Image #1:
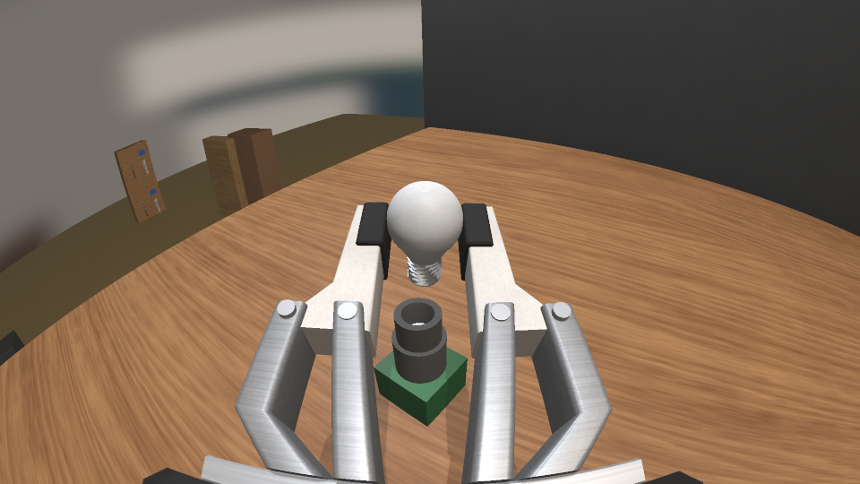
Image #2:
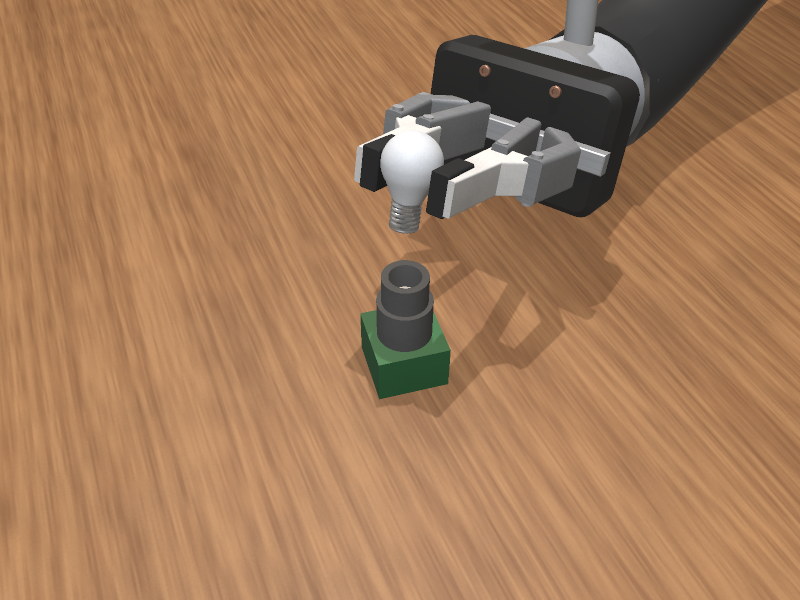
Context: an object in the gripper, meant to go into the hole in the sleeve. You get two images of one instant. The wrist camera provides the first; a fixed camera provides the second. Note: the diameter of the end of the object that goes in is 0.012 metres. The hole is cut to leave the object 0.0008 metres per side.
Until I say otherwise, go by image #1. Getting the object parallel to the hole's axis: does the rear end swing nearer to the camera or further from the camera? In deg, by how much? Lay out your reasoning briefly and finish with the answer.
If it were straight, the object would be seen about 54° from end-on
It's seen about 40° from end-on
Its rear end leans 54 - 40 = 14° nearer to the camera, so its leading end points further from the camera
Final answer: 14° further
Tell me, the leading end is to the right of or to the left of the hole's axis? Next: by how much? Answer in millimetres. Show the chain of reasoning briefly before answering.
Leading end at (424, 274), hole at (417, 313)
Gap along the axis ≈ 21.5 mm
Pushed straight in, it lands at (426, 318)
Its miss has a component of 8.0 px to the right
Scale that way ≈ 2.52 px/mm
Offset = 8.0 / 2.52 = 3.2 mm
Final answer: 3.2 mm right
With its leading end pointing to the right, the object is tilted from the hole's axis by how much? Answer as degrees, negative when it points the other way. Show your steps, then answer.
Leading end at (424, 274)
30 mm back along its center line: (424, 209)
If it were straight, that would be at (421, 196)
The difference has a component of 2.6 px to the right
At about 3.29 px/mm, that's 2.6 / 3.29 = 0.8 mm
Its rear end leans asin(0.8 / 30) = 2° that way, so its leading end points to the left
Final answer: -2
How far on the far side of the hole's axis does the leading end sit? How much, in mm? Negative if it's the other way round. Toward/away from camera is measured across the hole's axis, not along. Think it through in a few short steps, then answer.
Image #1: leading end at (424, 274), hole at (417, 313)
Image #2: leading end at (403, 227), hole at (405, 276)
Let g be the gap along the axis, d the offset away from image #1's camera, and s the offset to the right in image #1
s ≈ 3.2 mm
In image #1 it looks 13.6 mm out along the axis: 0.74 g + 0.68 d - 0.01 s = 13.6
In image #2 it looks 18.8 mm out along the axis: 0.73 g - 0.58 d + 0.36 s = 18.8
Solving: g = 21.5 mm, d = -3.4 mm
Final answer: -3.4
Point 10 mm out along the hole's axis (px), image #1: (416, 294)
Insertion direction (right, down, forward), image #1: [0.02, 0.86, 0.51]
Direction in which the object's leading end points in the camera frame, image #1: [-0.02, 0.71, 0.71]
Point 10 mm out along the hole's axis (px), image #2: (405, 257)
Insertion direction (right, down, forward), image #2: [-0.01, 0.71, 0.70]
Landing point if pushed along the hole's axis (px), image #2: (403, 268)
